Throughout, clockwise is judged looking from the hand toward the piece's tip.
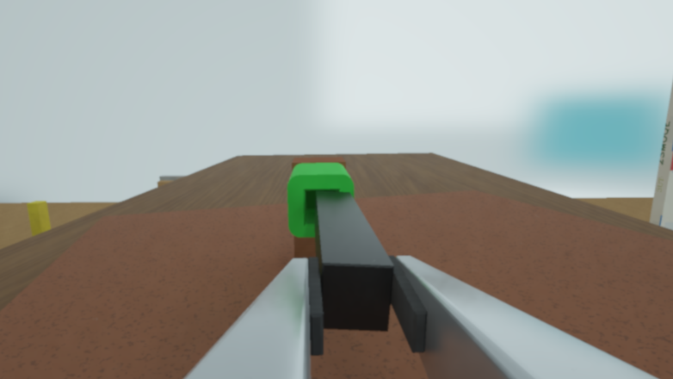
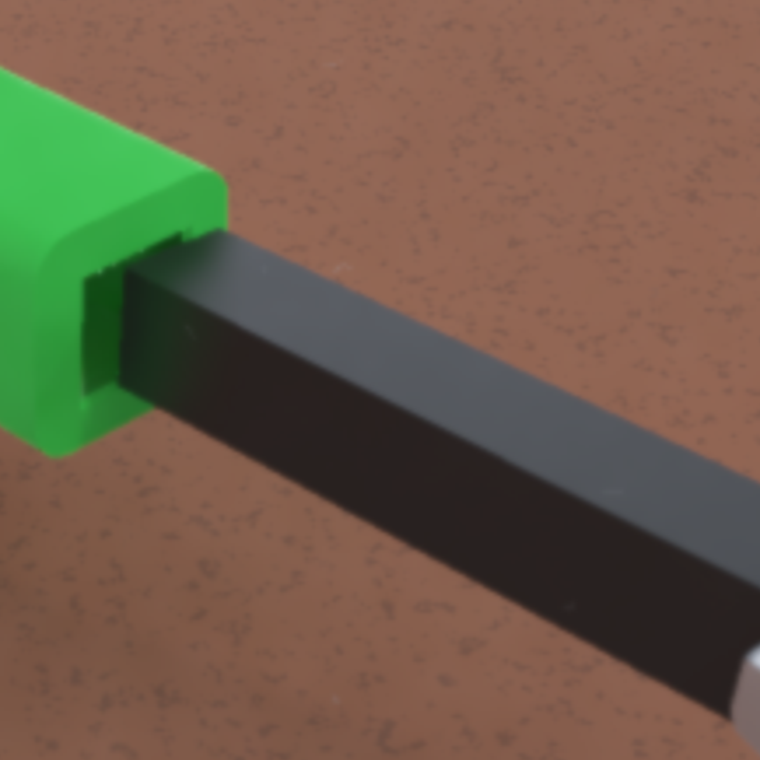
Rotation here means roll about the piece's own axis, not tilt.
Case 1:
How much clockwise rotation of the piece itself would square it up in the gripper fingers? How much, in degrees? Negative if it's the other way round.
-3.7
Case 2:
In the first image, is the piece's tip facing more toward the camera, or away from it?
away
